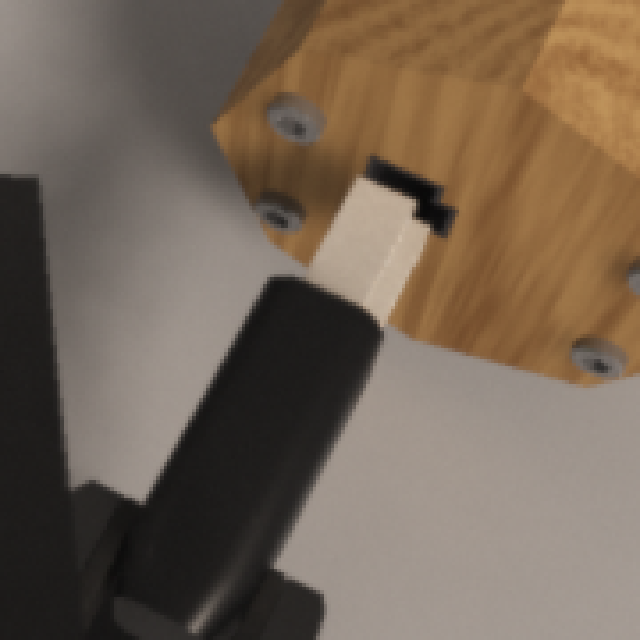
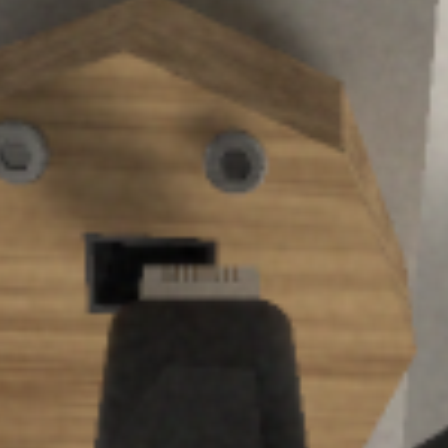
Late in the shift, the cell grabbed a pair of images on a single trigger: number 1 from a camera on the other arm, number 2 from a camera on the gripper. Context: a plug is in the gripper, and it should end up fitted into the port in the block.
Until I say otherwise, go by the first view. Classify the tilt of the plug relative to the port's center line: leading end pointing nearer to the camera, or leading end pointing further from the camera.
further
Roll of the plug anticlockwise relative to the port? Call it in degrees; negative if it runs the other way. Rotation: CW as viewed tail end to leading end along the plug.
1
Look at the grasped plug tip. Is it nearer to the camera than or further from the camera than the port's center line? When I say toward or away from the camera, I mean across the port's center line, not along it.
nearer
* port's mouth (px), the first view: (398, 200)
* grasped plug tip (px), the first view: (379, 216)
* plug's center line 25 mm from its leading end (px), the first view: (279, 406)
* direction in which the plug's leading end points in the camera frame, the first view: [0.46, -0.82, 0.34]
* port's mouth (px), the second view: (151, 276)
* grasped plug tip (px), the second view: (201, 296)
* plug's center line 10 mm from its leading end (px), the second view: (201, 337)
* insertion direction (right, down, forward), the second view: [-0.02, -0.54, 0.84]
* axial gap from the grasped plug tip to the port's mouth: 6 mm
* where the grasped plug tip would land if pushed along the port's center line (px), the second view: (205, 274)
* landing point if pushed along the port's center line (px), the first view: (401, 174)
